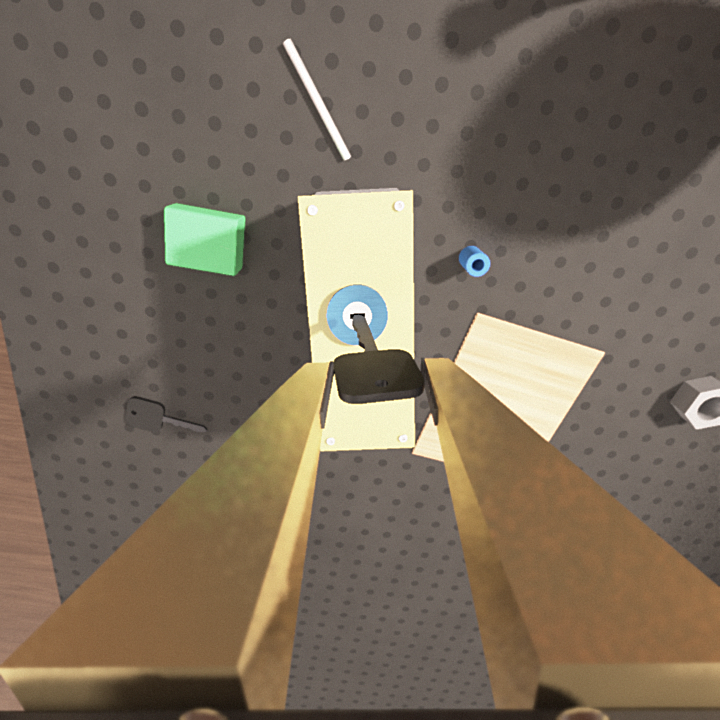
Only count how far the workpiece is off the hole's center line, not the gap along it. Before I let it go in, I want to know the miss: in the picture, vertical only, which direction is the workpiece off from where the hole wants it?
Up
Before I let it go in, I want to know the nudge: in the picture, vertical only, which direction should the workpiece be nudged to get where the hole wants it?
Down
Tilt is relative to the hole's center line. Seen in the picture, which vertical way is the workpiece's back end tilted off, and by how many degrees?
Down, 10°
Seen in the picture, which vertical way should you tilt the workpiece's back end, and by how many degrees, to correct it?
Up, 10°
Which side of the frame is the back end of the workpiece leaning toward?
Right
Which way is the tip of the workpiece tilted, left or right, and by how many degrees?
Left, 8 degrees
